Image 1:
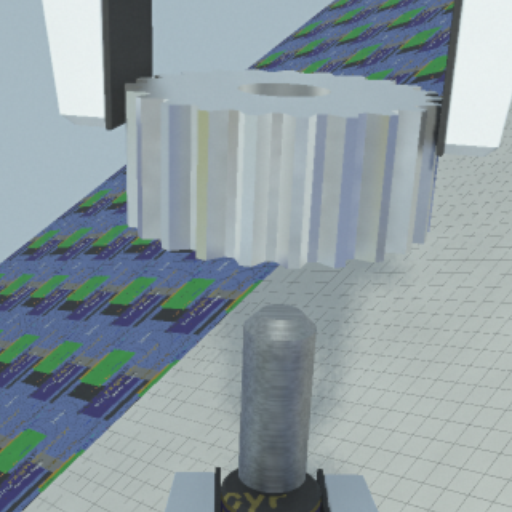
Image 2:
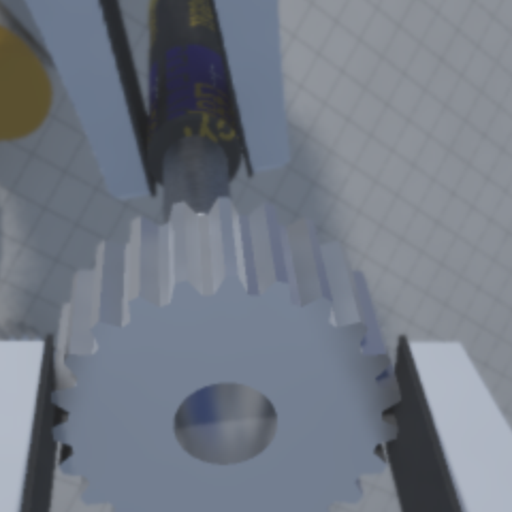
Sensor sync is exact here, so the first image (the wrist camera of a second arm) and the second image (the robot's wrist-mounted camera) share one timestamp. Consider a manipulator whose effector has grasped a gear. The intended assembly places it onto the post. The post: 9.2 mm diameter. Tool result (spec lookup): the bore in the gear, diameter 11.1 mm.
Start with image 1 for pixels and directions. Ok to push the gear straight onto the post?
No. Shift the gear 1 mm right and 5 mm towards the camera. Then slide it straight on.
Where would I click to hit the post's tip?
(280, 311)
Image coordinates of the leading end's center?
(277, 219)
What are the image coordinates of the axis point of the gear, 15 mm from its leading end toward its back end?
(283, 96)
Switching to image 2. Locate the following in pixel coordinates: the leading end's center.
(218, 335)
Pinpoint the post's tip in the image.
(200, 253)
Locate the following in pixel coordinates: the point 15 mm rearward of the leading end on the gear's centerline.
(225, 419)
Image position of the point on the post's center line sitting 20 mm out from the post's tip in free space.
(206, 351)
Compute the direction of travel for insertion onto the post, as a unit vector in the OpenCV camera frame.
[-0.03, -0.45, 0.89]
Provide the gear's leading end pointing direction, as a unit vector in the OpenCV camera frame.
[-0.03, -0.45, 0.89]
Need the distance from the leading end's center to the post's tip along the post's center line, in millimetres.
10 mm
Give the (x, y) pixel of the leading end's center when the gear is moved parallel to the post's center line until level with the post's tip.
(214, 286)
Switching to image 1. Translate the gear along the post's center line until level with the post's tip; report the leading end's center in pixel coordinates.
(273, 296)
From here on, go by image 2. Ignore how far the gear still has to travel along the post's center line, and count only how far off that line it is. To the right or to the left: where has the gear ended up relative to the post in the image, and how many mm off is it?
To the right, 1 mm
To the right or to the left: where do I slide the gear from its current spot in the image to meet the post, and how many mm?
To the left, 1 mm
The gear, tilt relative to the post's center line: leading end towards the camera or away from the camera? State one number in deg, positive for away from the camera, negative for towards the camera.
0
